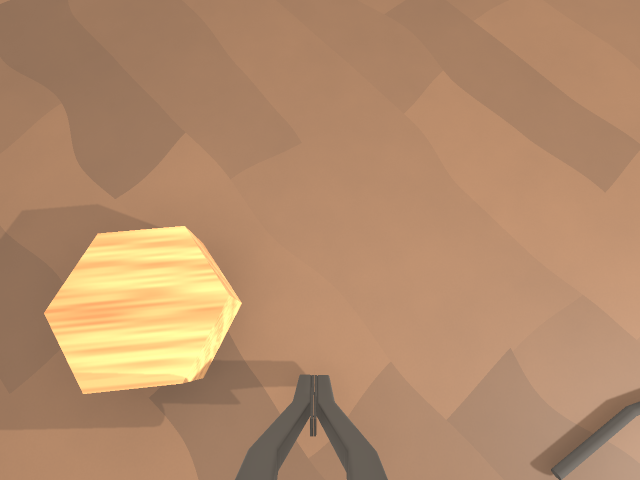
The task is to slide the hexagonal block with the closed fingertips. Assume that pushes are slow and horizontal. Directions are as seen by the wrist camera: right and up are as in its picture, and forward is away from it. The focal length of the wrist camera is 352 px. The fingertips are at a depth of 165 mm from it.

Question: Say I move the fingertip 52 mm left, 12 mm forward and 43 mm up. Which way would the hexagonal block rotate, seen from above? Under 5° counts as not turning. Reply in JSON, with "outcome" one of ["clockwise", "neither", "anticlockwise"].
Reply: {"outcome": "anticlockwise"}

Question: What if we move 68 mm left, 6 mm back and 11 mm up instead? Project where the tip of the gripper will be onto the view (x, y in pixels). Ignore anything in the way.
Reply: (163, 363)
